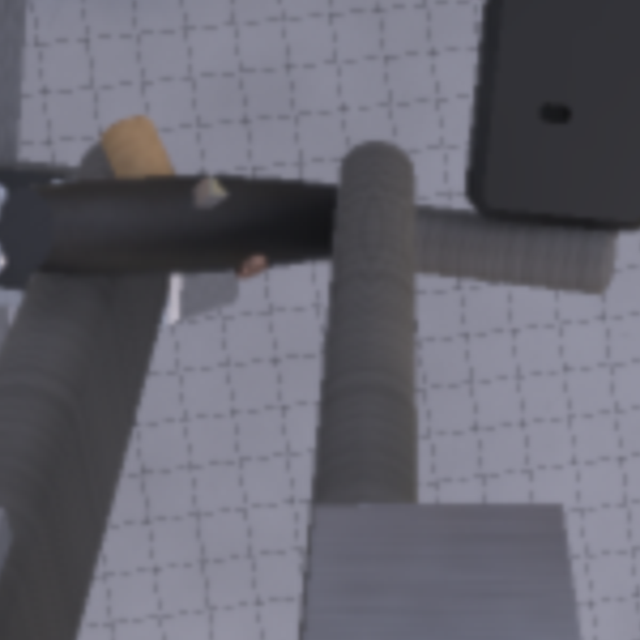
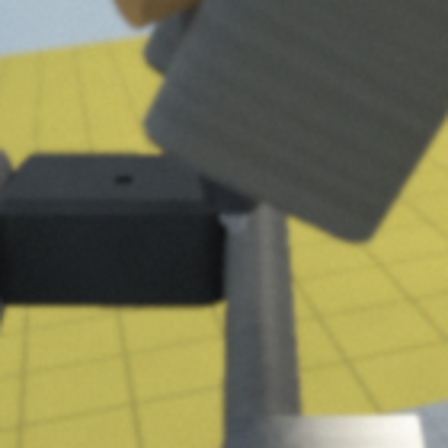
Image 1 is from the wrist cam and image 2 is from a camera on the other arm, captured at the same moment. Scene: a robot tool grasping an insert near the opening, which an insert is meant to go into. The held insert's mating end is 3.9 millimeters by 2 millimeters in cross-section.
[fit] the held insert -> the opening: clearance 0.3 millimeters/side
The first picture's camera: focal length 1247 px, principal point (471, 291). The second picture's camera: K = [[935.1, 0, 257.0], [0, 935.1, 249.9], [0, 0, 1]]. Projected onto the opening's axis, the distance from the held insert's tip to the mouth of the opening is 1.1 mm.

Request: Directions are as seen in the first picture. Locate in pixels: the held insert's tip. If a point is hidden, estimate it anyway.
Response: (392, 219)

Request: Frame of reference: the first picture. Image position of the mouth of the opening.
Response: (555, 113)

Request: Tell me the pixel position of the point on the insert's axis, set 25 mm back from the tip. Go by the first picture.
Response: (274, 222)

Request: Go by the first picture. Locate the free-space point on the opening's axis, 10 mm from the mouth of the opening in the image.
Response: (565, 112)

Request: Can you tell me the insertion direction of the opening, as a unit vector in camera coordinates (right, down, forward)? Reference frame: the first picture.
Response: [-0.06, -0.13, 0.99]

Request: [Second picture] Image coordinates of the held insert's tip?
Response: (233, 223)

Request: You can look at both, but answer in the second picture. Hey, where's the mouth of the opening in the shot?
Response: (123, 179)

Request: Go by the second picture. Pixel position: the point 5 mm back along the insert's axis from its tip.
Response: (233, 199)

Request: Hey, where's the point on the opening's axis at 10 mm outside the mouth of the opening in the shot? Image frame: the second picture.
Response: (120, 113)

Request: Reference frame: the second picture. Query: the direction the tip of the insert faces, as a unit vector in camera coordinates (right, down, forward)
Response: [-0.03, 0.56, 0.83]

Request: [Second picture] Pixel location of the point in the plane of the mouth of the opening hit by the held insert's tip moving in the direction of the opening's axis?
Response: (233, 230)

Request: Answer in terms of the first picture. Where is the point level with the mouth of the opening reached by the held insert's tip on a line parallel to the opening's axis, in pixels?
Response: (392, 218)

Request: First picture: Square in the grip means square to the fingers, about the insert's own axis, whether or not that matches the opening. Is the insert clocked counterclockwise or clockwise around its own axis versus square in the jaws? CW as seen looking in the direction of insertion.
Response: counterclockwise

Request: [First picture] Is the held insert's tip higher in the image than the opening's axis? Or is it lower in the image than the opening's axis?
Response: lower

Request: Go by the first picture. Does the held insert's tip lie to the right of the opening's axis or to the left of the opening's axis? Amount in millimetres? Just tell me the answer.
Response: 22.0 mm left

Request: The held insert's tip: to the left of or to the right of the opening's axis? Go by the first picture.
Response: left

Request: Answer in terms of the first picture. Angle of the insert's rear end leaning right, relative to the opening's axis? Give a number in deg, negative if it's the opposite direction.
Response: -33

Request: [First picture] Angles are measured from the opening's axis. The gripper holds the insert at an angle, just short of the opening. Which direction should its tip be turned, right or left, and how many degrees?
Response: Left, 33 degrees

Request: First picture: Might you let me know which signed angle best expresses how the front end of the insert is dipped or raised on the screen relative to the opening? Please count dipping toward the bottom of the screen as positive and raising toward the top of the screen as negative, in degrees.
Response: +3°

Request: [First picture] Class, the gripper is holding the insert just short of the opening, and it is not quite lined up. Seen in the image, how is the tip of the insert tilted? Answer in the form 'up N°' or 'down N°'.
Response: down 3°

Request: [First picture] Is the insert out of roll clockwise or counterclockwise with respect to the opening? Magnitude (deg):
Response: Hard to tell from this view: probably between 27° counterclockwise and 62° counterclockwise. I'd look again from closer, or from another side.

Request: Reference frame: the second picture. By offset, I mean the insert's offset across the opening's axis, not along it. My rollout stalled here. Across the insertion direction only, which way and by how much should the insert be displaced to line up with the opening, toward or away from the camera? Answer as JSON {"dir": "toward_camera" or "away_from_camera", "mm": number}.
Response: {"dir": "away_from_camera", "mm": 21.6}
